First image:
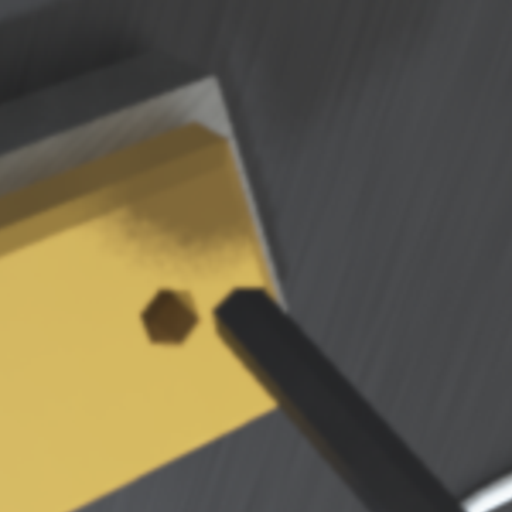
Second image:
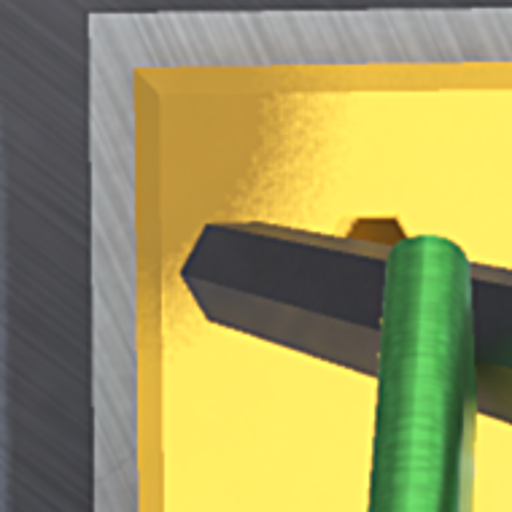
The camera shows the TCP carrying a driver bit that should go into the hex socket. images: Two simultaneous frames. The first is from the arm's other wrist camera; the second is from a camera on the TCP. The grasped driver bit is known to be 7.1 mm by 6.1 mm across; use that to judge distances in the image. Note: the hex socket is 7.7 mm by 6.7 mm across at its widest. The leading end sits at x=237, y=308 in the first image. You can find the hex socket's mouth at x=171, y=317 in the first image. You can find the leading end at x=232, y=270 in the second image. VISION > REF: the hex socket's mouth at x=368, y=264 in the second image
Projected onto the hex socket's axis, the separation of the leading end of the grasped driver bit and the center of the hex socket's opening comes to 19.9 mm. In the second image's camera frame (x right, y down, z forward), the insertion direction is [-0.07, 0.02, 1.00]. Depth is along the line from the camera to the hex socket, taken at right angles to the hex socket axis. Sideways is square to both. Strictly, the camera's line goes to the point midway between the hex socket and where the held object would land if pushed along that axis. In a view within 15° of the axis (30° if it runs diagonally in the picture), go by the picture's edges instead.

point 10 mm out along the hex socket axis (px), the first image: x=209, y=346
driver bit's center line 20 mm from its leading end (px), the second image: x=323, y=294
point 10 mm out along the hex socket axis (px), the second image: x=365, y=274
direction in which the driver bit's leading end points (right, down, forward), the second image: [-0.38, 0.02, 0.92]
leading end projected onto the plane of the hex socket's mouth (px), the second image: x=251, y=250
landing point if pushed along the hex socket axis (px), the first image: x=157, y=251
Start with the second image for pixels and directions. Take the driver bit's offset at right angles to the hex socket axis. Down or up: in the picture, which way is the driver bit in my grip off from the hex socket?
up
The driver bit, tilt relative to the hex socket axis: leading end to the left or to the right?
left
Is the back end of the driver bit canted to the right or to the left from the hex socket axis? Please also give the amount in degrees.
right, 18 deg
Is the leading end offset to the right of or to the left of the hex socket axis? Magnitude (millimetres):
left, 8.2 mm
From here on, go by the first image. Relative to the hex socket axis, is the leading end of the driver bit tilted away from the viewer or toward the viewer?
toward
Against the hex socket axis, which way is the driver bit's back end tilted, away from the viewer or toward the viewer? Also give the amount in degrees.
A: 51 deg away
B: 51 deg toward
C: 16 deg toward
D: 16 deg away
D
